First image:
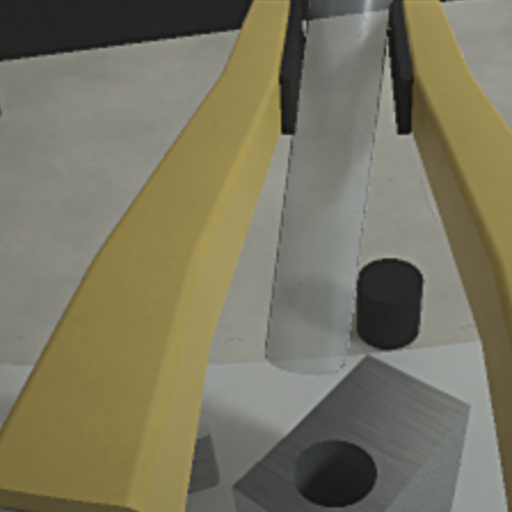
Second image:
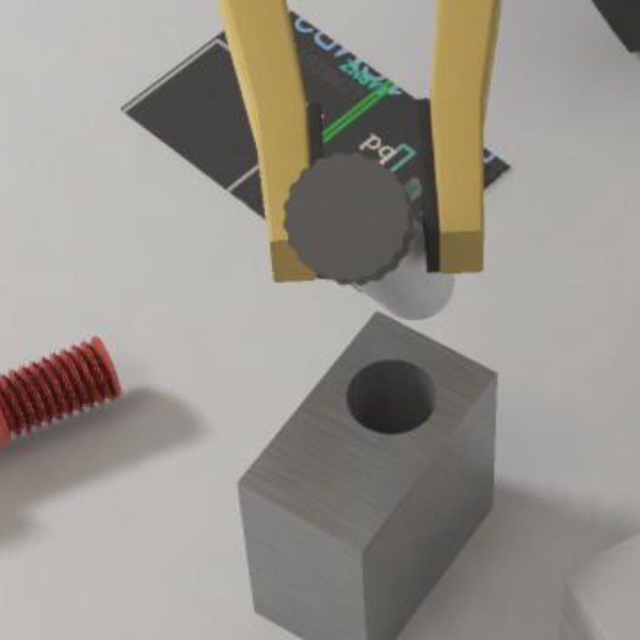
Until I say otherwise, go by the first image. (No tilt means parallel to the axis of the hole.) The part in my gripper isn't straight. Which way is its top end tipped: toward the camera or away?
Away from the camera.
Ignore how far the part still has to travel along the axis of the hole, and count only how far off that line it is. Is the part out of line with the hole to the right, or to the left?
left
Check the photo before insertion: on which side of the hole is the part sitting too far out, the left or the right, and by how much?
The left, 5.3 mm
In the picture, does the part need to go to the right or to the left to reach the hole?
It needs to go to the right.
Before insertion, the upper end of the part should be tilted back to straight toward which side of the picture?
Left
